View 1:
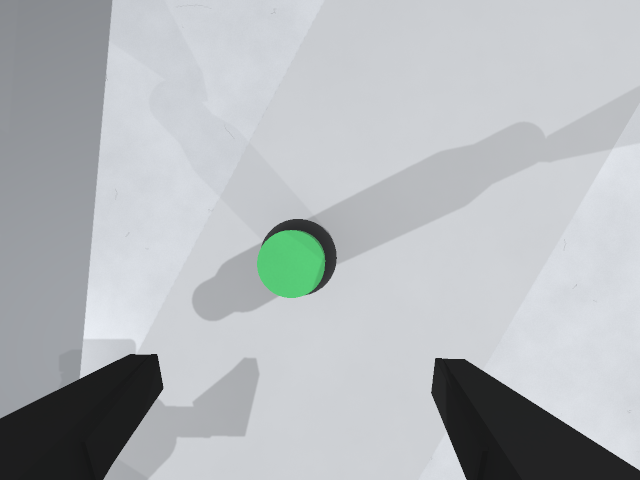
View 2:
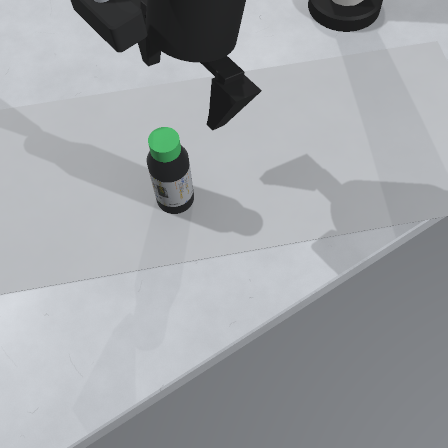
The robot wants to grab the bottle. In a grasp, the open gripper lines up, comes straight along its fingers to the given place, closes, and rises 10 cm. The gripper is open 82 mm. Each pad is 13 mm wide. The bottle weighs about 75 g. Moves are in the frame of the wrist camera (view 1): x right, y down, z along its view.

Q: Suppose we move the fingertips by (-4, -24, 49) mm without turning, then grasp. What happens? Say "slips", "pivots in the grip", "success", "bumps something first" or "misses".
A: success

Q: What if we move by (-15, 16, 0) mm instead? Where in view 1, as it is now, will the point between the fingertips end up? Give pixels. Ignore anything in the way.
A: (246, 424)

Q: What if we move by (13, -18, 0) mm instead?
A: (338, 313)

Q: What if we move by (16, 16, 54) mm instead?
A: (337, 359)

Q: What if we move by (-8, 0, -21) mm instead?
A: (252, 411)

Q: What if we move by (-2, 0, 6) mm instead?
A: (289, 365)

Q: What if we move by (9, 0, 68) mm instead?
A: (323, 317)

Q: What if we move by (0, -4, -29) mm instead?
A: (284, 412)
